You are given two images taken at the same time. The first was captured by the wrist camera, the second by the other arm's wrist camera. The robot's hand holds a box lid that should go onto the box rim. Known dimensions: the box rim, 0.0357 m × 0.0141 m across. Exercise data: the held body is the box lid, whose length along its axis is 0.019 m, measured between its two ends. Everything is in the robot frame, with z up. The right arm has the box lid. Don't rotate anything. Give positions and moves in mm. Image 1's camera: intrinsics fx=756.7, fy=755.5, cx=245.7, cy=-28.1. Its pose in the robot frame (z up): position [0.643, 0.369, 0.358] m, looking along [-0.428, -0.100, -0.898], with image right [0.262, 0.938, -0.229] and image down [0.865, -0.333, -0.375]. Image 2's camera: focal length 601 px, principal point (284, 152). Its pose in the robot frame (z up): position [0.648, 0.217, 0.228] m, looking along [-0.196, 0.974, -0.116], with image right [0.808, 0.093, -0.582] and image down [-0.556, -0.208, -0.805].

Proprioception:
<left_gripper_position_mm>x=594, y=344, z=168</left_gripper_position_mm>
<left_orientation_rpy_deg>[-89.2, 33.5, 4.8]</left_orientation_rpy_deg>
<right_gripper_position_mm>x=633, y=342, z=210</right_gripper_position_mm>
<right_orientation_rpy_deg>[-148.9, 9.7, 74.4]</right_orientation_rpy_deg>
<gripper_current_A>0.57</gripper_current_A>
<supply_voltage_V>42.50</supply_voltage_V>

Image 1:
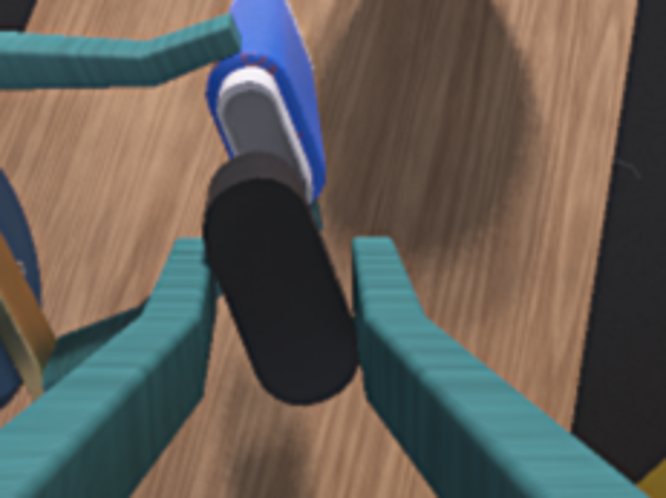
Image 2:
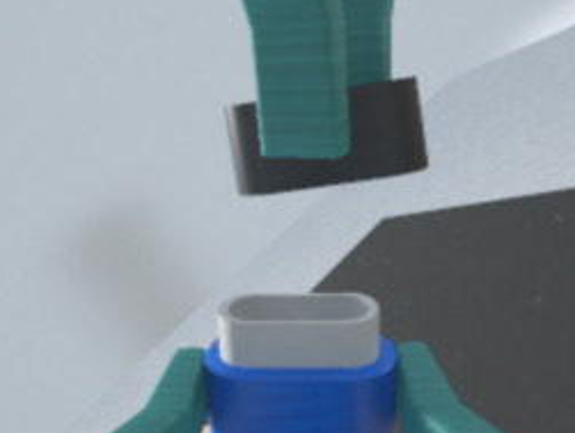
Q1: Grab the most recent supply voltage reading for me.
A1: 42.50 V

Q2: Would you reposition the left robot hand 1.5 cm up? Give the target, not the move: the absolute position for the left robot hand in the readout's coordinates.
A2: x=594, y=344, z=183

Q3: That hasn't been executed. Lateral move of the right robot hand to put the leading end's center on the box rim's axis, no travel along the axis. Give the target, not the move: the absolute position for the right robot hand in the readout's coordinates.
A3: x=626, y=342, z=215
